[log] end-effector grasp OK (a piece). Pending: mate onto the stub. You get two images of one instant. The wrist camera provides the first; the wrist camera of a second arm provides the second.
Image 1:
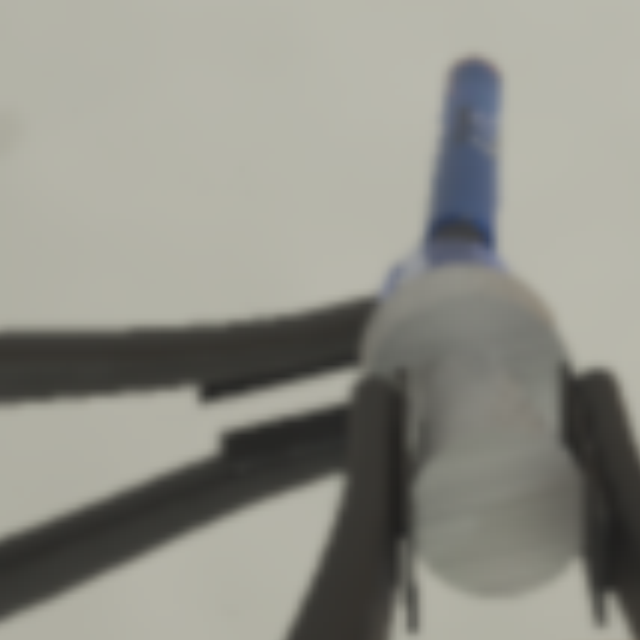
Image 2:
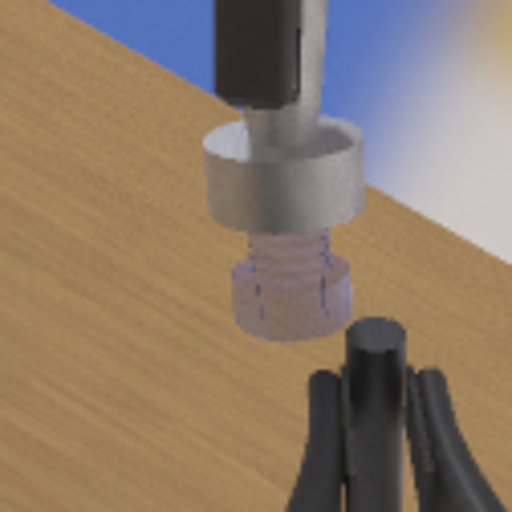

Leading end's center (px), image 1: (449, 306)
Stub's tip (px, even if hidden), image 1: (446, 395)
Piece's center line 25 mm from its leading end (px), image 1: (466, 374)
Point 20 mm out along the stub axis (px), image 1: (440, 463)
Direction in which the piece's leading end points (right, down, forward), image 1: [-0.03, -0.21, 0.98]
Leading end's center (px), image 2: (293, 316)
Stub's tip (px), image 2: (376, 333)
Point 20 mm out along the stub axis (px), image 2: (377, 226)
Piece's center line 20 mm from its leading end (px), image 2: (287, 203)
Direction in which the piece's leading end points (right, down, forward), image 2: [0.04, 0.95, 0.31]
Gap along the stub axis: 0.001 m
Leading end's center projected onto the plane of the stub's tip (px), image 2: (293, 323)
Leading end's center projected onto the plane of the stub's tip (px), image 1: (449, 302)
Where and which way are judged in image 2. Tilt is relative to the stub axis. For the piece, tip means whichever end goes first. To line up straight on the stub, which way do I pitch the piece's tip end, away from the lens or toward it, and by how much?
Away from the lens, 7°
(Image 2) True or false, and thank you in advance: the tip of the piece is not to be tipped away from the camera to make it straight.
False
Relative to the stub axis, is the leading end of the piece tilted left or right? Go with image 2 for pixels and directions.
Right
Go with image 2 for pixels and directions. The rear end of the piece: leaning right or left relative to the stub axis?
Left
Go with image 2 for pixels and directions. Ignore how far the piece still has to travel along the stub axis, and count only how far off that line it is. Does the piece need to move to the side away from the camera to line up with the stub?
No
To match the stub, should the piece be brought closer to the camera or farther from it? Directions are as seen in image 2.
Closer
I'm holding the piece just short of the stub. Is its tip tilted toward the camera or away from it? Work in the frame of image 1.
Away from the camera.
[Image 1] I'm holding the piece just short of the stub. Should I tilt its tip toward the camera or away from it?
Toward the camera.
